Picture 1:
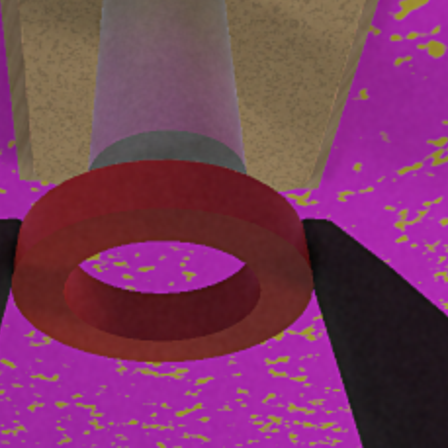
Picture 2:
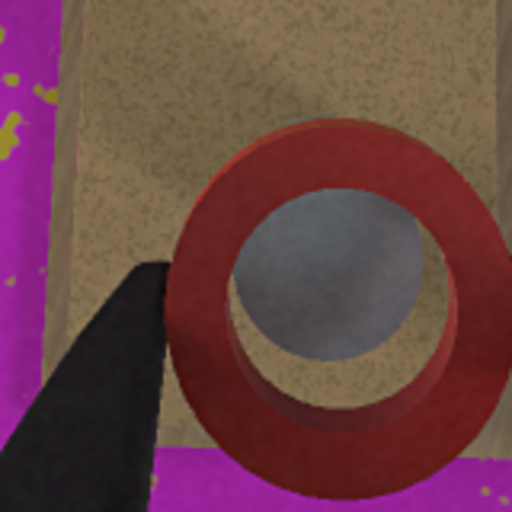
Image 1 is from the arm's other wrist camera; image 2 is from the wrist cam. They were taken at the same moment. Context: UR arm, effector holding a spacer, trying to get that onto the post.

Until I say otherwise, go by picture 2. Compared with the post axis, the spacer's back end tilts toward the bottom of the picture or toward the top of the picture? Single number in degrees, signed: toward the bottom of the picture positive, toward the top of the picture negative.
0
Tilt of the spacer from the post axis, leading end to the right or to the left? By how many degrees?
0°
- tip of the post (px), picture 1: x=167, y=181
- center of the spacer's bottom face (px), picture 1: x=161, y=246
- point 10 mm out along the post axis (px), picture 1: x=168, y=238
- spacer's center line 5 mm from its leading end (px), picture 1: x=162, y=279
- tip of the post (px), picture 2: x=327, y=259
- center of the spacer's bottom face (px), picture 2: x=339, y=290
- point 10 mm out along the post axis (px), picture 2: x=330, y=280
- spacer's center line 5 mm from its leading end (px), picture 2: x=340, y=303
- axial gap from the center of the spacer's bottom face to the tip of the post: 11.6 mm
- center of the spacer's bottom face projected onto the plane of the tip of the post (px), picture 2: x=335, y=265
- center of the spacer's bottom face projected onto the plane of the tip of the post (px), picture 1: x=160, y=178
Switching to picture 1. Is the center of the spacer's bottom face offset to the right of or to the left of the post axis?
left
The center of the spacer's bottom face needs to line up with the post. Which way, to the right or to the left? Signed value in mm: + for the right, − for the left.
1.0
